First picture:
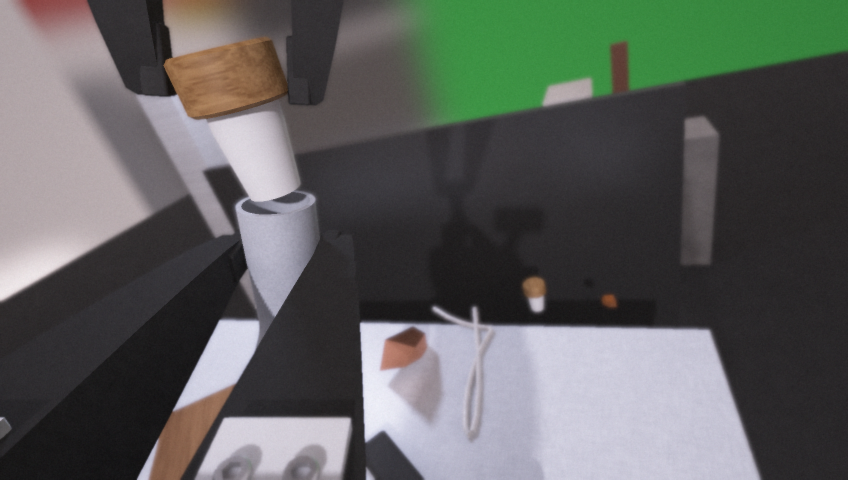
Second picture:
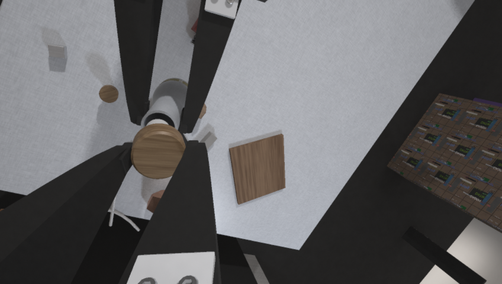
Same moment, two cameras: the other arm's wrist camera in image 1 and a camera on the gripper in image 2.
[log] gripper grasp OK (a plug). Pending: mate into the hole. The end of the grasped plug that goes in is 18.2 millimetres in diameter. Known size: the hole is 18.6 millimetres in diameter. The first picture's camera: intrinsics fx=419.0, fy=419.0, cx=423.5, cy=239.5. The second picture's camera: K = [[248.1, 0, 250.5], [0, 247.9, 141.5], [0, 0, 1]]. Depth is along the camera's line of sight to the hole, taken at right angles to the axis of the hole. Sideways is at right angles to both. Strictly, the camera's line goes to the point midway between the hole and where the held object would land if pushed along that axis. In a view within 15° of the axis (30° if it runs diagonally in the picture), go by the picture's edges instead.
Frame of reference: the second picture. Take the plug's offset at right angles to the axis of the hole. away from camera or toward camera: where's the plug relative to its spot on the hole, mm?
away from camera, 1 mm
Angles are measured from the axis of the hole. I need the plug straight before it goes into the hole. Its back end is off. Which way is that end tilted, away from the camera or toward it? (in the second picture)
Toward the camera.
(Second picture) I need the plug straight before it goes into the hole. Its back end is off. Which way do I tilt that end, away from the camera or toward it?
Away from the camera.
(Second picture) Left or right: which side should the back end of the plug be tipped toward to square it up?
Left
